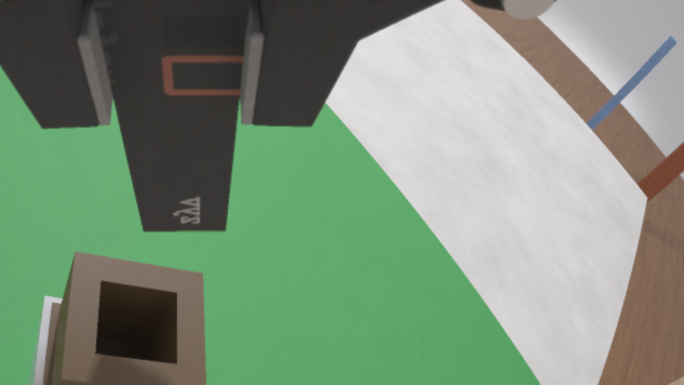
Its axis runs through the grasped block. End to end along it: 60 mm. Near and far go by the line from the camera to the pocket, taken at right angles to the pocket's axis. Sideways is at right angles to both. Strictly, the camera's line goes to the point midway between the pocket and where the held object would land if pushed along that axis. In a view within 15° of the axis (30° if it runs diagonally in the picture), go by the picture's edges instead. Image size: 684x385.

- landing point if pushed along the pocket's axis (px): (151, 263)

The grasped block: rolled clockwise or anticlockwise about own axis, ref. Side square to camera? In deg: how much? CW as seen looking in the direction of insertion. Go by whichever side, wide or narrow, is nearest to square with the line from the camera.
clockwise, 3.3°
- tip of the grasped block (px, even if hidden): (185, 196)
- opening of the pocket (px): (138, 321)
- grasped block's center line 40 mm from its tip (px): (177, 41)

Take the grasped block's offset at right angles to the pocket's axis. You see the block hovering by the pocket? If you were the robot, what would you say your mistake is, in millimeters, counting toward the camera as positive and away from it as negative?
-14 mm

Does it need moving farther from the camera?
No.
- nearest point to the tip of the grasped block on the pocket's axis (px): (171, 260)

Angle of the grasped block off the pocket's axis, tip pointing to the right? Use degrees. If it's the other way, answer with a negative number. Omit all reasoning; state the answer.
12.8

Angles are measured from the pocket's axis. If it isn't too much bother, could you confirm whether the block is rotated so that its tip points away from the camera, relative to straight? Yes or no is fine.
Yes
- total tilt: 23.3°
